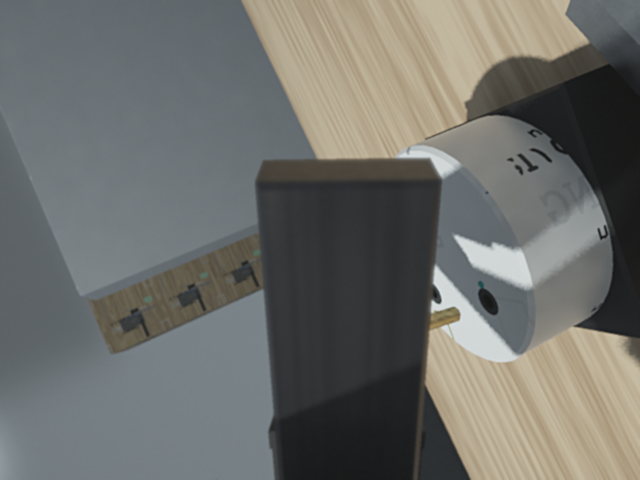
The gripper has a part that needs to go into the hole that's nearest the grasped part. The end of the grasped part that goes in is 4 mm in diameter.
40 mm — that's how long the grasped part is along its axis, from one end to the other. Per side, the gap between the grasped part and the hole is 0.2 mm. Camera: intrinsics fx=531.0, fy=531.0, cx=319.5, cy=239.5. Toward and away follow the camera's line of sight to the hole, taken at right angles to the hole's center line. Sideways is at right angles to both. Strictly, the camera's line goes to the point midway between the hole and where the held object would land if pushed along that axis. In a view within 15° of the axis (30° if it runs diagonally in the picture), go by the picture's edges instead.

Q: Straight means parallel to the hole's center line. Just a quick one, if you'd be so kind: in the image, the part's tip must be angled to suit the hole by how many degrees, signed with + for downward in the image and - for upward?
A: -8°

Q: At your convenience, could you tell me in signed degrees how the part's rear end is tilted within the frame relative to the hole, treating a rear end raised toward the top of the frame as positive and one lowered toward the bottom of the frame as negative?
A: +8°

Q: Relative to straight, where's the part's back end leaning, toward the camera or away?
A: It's leaning toward the camera.

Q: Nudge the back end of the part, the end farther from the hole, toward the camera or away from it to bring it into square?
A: Away from it

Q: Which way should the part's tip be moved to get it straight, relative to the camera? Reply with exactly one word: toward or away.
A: toward

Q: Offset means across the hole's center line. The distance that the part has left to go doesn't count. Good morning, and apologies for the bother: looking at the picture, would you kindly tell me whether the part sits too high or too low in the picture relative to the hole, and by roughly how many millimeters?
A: Too high, by 1.0 mm

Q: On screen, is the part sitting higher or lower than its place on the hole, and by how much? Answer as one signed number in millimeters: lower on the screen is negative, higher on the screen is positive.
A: +1.0 mm

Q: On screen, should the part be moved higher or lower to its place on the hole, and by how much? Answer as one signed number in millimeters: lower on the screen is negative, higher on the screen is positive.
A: -1.0 mm
